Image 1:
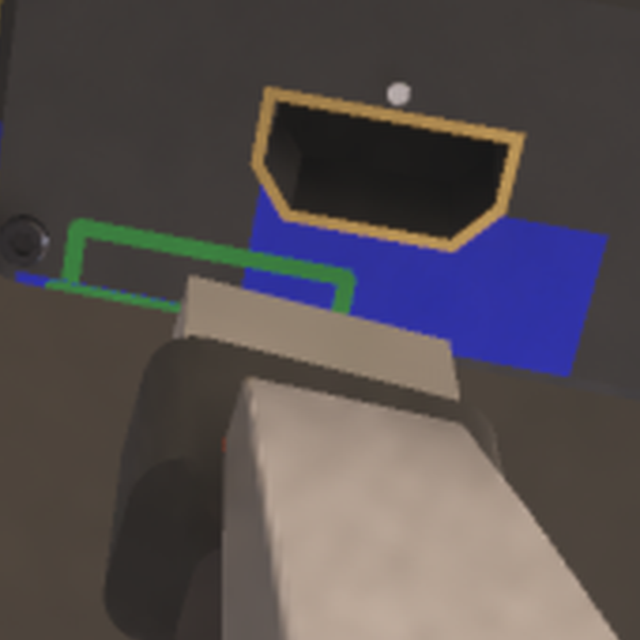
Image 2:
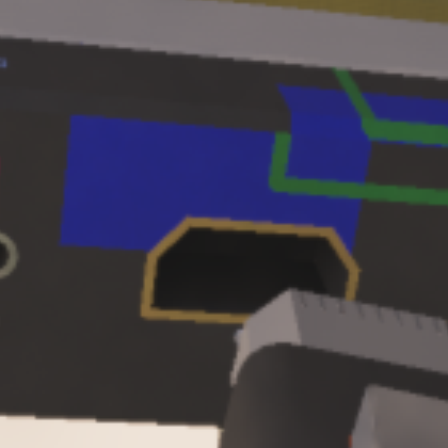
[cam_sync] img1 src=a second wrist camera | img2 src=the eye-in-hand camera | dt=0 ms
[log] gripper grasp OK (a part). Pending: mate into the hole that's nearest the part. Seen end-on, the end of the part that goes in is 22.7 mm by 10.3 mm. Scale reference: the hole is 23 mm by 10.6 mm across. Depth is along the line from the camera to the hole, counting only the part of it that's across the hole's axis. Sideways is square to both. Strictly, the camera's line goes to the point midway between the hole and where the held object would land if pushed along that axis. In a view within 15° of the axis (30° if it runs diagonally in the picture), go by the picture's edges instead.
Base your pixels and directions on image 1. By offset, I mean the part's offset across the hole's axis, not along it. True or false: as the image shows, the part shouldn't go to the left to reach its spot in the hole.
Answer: True
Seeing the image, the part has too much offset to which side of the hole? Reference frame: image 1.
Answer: The left
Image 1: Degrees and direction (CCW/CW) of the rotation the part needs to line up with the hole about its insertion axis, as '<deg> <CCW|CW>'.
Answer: 6 CCW
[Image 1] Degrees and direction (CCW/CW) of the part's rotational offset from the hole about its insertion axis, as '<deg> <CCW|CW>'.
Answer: 6 CW
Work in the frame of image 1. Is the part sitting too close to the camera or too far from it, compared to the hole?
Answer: Too far
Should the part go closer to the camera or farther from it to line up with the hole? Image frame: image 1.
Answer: Closer
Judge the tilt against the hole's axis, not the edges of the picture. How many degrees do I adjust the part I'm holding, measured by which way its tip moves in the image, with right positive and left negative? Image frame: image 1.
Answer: 5°
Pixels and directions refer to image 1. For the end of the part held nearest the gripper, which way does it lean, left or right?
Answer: right
